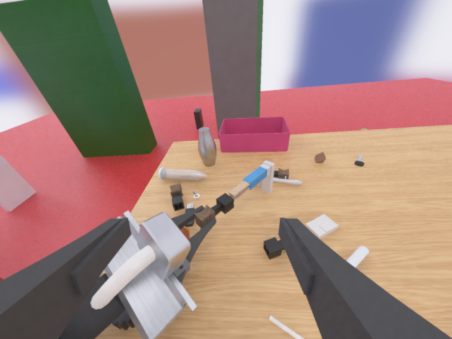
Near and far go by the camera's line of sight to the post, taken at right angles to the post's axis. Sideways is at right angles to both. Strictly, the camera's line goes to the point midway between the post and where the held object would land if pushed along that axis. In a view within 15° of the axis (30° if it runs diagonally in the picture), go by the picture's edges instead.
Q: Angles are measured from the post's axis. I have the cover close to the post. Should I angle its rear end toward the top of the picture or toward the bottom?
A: Bottom
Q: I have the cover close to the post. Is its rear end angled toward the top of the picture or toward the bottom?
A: Top
